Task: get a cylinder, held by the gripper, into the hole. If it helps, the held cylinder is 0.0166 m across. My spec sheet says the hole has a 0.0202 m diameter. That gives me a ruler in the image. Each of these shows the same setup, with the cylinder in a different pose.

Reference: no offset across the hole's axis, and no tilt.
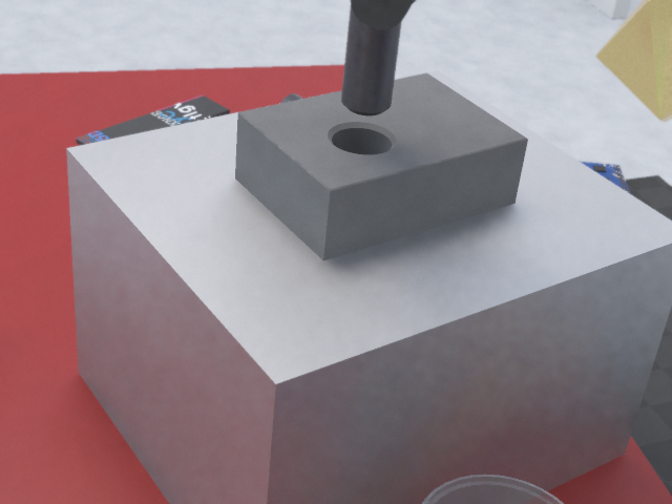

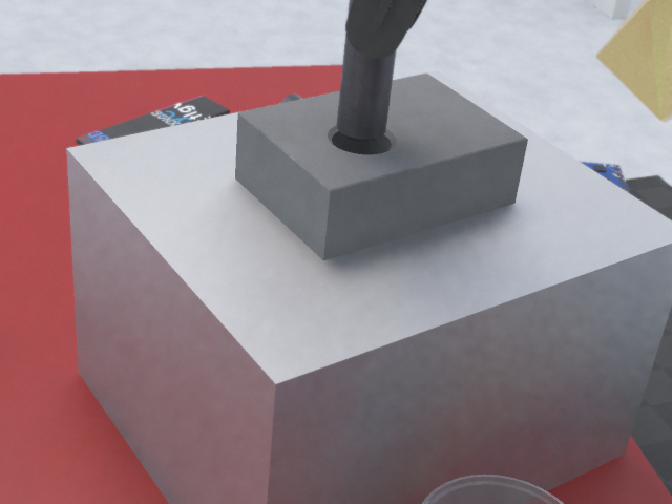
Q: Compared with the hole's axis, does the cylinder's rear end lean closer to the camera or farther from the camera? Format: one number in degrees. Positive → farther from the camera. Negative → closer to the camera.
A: +0.2
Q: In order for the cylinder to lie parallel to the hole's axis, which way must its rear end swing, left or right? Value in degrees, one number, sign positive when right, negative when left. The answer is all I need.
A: -0.2
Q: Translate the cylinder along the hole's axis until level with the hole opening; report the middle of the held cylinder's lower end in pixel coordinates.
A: [359, 139]

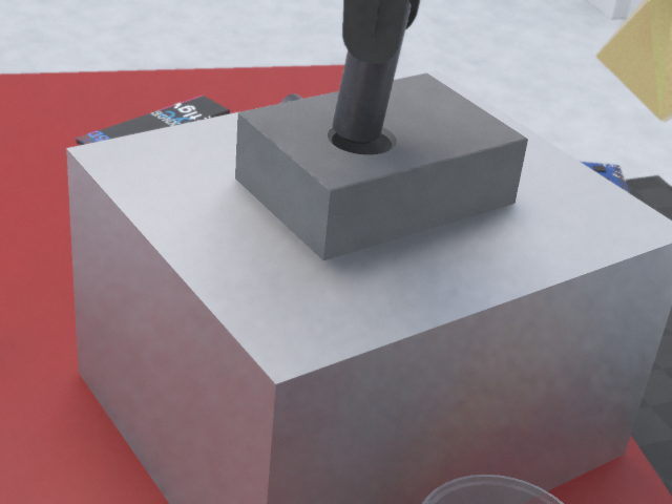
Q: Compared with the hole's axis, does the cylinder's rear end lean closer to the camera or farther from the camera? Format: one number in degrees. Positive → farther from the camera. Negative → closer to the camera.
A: -1.7
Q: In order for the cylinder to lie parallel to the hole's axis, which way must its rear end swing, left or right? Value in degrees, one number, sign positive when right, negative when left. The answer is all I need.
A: -5.5
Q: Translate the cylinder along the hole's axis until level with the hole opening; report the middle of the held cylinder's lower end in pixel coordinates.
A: [355, 137]

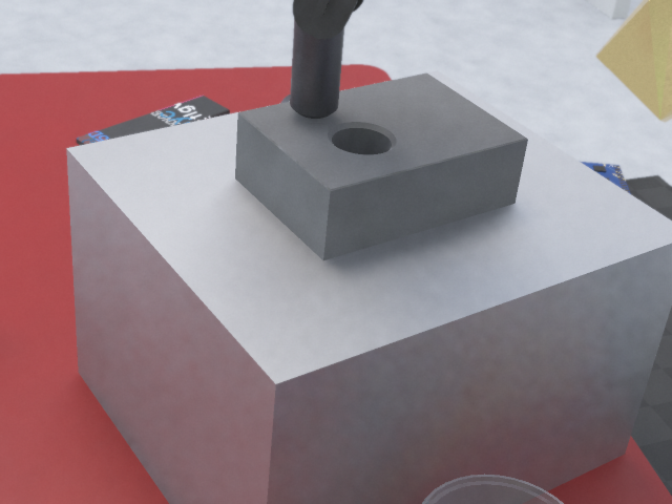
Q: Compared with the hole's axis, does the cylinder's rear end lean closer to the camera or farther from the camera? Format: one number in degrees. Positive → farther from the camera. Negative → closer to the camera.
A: -2.7
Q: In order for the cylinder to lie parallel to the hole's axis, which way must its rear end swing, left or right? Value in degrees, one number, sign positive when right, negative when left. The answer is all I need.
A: +0.8
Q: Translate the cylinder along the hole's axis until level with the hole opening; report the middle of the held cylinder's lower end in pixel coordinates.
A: [313, 117]
